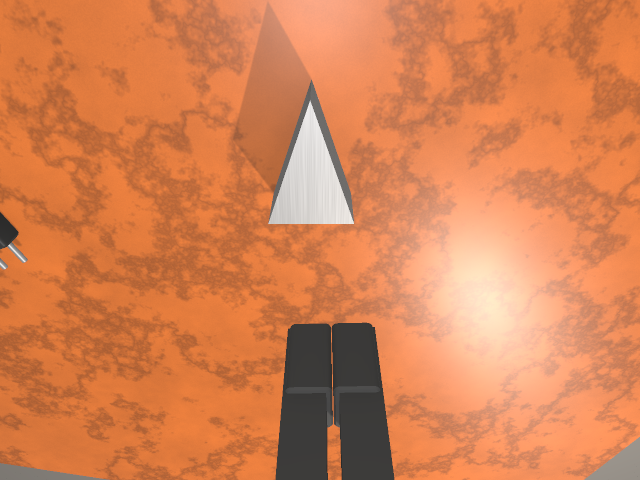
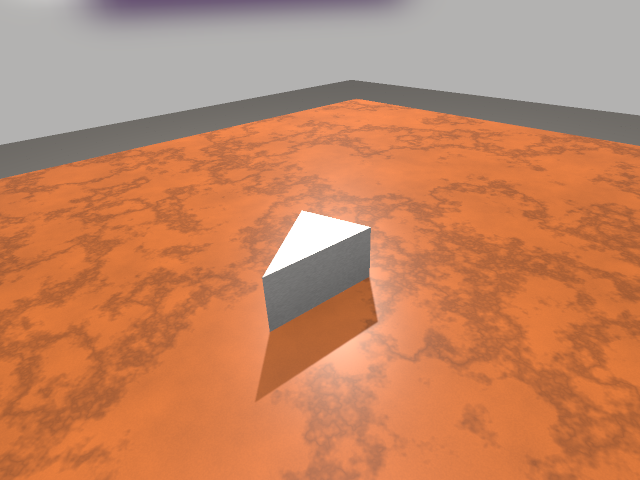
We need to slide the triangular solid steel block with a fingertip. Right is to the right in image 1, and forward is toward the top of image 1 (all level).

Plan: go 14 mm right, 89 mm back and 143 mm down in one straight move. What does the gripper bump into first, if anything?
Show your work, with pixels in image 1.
Path of the gripper's tip: (331, 342) to (348, 265)
Height above the table: 202 mm to 58 mm
Nothing is in the way.
Answer: Nothing
